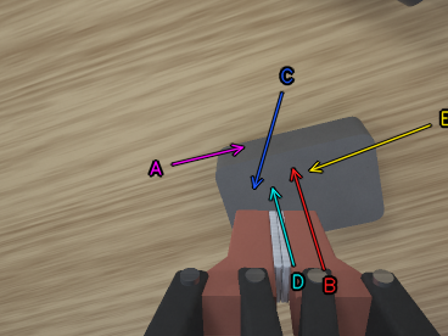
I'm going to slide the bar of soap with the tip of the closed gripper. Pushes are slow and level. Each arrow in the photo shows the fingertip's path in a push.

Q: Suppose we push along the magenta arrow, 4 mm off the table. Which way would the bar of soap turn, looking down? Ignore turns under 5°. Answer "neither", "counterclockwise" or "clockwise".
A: clockwise

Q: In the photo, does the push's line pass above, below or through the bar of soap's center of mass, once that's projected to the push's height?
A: Above it

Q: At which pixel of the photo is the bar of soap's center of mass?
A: [298, 183]

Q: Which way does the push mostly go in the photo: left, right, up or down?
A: right
